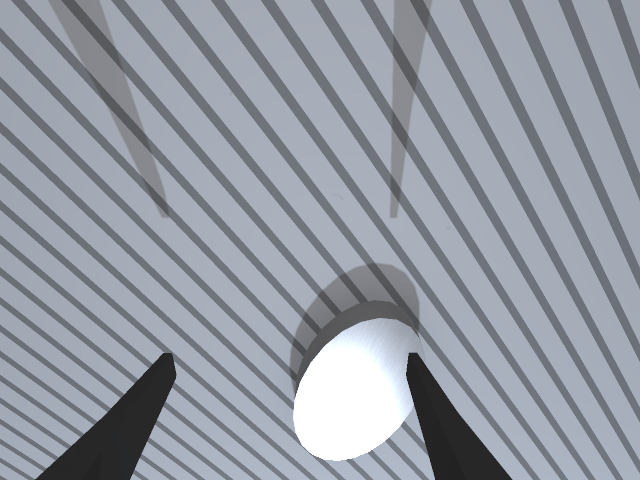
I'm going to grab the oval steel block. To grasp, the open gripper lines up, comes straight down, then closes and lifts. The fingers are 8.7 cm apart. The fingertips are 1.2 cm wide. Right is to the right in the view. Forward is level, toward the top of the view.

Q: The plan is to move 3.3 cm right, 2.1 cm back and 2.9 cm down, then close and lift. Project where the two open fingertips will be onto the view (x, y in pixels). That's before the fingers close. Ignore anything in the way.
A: (275, 355) and (457, 354)

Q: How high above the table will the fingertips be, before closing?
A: 0.7 cm

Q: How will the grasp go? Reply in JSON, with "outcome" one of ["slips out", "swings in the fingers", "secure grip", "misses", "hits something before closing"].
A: {"outcome": "secure grip"}

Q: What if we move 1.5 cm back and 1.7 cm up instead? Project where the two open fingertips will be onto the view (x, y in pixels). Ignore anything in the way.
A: (161, 434) and (415, 433)

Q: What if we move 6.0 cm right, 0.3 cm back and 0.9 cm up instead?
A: (336, 386) and (582, 386)
